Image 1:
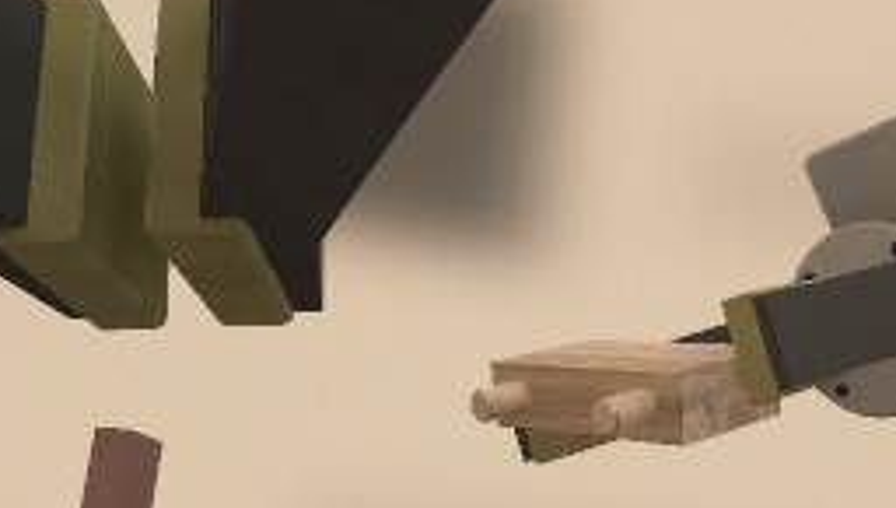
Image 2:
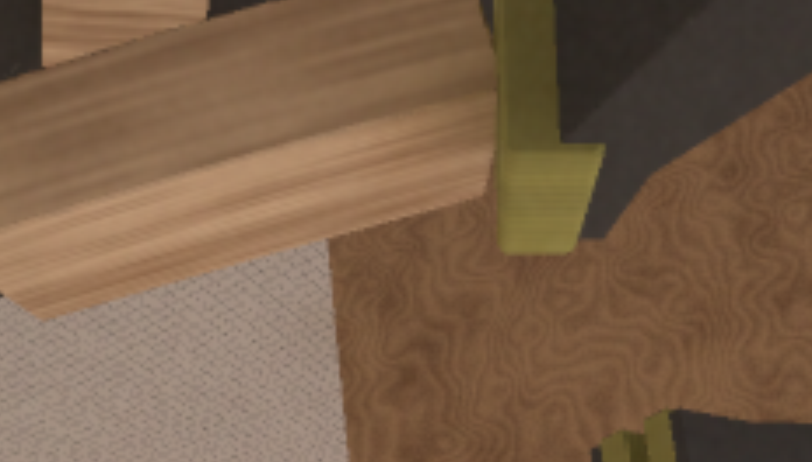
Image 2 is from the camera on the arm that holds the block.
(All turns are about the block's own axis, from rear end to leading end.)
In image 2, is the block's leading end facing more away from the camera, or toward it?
away
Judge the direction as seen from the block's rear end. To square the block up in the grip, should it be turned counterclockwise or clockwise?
clockwise
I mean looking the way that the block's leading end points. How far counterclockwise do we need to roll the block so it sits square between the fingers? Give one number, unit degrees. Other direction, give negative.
-16
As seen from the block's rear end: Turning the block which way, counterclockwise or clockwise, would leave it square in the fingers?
clockwise
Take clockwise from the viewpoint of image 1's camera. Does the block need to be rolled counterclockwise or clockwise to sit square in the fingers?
counterclockwise
